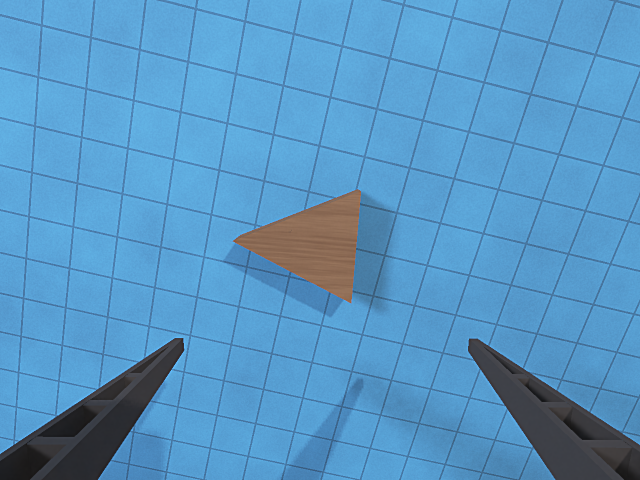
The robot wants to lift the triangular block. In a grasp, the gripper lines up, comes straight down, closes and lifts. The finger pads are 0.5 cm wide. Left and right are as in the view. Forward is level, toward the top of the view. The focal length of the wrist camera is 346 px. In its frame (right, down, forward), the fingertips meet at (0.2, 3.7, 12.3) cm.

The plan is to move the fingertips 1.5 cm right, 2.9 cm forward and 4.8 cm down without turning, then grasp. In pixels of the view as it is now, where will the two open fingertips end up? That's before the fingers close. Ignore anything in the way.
(249, 238) and (462, 237)

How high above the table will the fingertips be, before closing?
0.8 cm

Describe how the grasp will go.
A finger hits the triangular block on the way in.

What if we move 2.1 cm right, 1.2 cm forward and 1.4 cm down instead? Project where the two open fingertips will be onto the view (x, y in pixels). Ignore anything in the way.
(248, 299) and (510, 299)

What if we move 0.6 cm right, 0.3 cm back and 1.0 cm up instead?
(191, 367) and (499, 368)

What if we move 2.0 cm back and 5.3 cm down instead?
(227, 329) and (423, 329)

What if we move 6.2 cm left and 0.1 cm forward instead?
(11, 339) and (293, 340)

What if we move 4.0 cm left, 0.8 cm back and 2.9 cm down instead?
(120, 328) and (348, 328)

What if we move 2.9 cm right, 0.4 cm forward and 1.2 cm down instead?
(269, 321) and (533, 321)

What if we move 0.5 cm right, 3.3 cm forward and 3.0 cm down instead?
(218, 237) and (458, 237)
